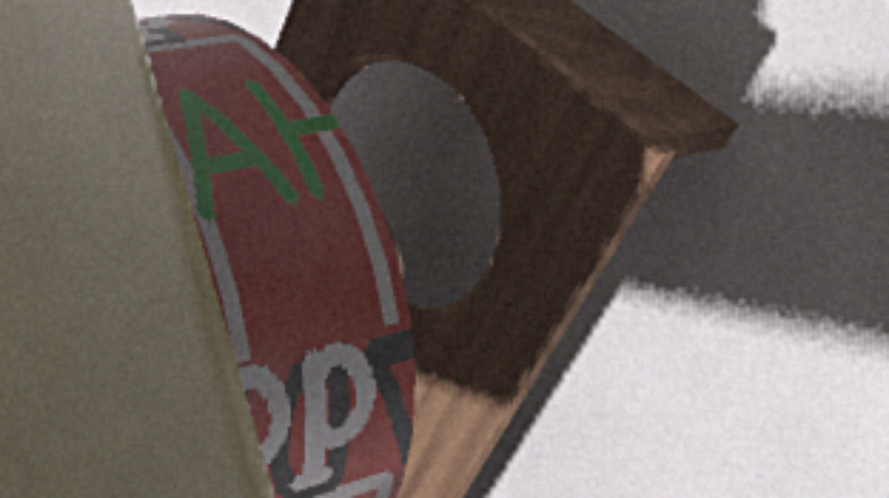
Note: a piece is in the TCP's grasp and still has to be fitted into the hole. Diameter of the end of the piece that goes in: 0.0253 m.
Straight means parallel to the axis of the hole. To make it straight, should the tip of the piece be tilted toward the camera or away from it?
The tip should be tilted 2° away from the camera.
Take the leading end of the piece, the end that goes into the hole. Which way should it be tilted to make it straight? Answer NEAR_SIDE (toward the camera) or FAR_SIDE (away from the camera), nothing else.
FAR_SIDE
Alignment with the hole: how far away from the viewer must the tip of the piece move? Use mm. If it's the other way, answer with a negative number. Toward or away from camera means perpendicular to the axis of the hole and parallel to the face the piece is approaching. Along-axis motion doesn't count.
2.3
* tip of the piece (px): (342, 261)
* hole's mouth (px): (393, 185)
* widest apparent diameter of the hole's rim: 253 px
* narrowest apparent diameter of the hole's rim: 177 px
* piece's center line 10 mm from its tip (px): (267, 278)
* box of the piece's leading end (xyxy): [286, 176, 404, 347]
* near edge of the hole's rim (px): (487, 163)
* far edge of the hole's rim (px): (313, 204)
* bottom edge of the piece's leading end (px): (364, 348)
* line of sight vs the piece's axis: 51°
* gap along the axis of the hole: 12.1 mm
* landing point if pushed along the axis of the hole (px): (423, 243)
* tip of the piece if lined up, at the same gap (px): (312, 201)
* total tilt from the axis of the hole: 2°
